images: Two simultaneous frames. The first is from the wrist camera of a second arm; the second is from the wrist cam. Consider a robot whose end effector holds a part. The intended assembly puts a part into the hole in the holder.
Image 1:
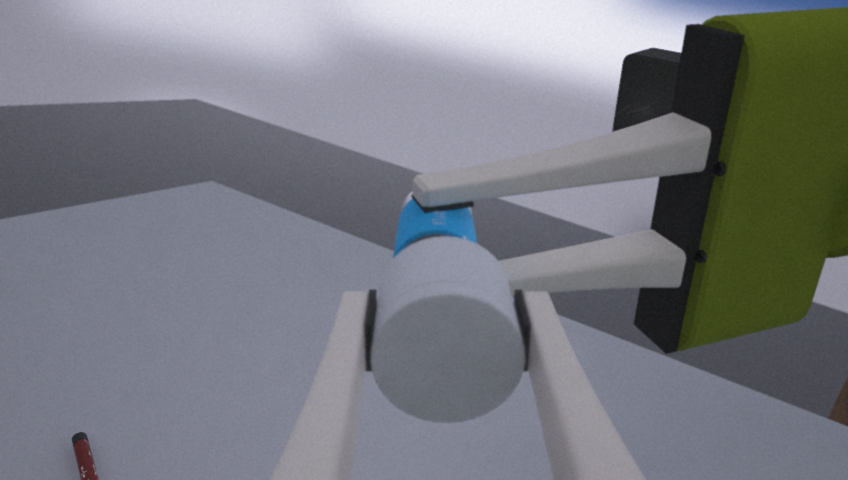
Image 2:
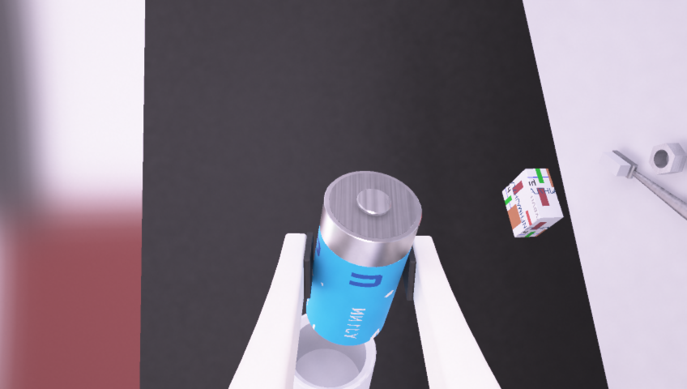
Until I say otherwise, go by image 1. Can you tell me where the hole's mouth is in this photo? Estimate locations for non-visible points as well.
[444, 295]

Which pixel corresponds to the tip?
[436, 272]

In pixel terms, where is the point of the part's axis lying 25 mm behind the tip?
[436, 242]

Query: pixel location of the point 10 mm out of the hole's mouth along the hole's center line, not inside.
[443, 277]

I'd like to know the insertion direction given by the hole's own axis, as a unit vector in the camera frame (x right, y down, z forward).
[0.00, 0.41, -0.91]

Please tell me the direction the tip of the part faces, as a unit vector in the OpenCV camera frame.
[-0.01, 0.35, -0.94]

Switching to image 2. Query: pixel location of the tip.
[345, 310]

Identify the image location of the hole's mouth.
[328, 348]

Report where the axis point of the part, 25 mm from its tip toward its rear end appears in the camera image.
[358, 262]

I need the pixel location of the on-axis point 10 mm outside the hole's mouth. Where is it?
[330, 333]

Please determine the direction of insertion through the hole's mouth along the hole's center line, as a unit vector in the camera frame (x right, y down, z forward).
[-0.08, 0.72, 0.69]

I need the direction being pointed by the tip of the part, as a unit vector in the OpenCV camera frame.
[-0.14, 0.70, 0.70]

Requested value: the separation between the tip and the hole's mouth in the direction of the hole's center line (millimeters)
21 mm

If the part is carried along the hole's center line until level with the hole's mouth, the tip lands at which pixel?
[341, 345]

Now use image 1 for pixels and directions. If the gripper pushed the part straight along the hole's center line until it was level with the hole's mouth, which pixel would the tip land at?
[437, 309]

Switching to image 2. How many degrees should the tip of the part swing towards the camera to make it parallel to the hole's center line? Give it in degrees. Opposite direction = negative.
0

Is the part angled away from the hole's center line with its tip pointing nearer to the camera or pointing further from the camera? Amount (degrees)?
0°

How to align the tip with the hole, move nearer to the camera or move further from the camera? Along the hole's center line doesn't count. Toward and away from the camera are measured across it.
Nearer

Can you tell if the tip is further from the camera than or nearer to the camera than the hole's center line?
Further

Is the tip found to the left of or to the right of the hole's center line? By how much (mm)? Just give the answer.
Right, 4 mm

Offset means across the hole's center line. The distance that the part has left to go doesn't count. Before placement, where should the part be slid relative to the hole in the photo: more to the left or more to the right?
It should be slid more to the left.

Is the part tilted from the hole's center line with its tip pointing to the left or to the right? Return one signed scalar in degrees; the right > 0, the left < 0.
-4

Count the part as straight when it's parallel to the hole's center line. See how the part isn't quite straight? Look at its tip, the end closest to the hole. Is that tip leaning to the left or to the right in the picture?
Left
